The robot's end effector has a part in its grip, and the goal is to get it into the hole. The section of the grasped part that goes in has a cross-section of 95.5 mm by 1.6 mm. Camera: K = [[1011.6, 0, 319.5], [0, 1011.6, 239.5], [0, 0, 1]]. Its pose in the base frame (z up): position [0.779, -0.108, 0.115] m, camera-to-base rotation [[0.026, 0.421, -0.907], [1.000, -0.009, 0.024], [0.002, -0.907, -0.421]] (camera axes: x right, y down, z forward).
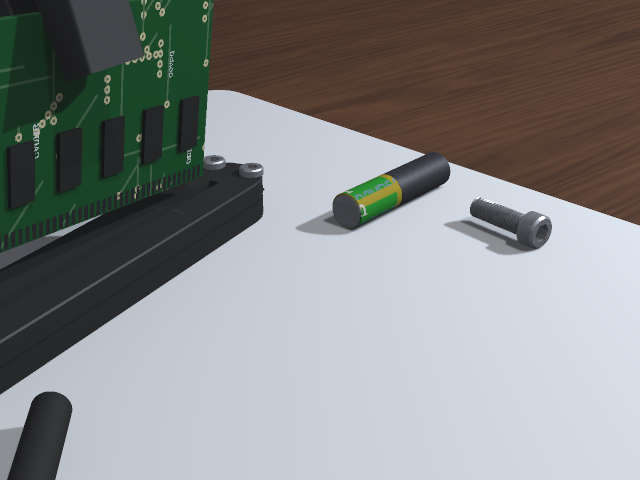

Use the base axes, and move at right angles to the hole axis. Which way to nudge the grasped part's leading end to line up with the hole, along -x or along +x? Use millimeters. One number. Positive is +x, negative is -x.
-6.2
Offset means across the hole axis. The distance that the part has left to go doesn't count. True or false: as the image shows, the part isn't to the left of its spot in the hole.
False
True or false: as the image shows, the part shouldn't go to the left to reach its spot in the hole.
True
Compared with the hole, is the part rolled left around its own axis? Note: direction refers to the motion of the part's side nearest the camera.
yes
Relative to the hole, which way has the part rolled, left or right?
left
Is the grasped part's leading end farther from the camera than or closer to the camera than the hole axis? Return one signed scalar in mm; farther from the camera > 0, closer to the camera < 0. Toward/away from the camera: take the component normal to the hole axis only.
-5.0
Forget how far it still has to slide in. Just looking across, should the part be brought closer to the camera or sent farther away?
farther away
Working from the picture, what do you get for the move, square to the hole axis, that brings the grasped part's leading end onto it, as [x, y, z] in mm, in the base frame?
[-6.2, 5.0, 0.0]
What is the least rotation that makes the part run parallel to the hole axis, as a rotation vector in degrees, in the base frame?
[6, 1, 0]
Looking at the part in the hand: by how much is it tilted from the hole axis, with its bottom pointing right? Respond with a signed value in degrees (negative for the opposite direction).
-6
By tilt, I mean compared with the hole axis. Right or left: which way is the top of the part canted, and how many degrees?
Right, 6 degrees
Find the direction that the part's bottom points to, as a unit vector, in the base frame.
[0.02, -0.10, -0.99]
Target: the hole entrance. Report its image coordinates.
[101, 246]
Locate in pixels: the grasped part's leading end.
[71, 224]
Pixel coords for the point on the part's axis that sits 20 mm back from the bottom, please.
[72, 142]
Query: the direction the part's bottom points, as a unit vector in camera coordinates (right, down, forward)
[-0.10, 0.91, 0.39]
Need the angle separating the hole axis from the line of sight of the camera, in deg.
65
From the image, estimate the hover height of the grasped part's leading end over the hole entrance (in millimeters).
8.6
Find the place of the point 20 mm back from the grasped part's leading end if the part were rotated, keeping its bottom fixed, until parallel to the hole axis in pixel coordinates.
[62, 142]
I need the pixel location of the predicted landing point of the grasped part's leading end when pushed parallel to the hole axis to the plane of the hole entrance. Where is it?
[75, 257]
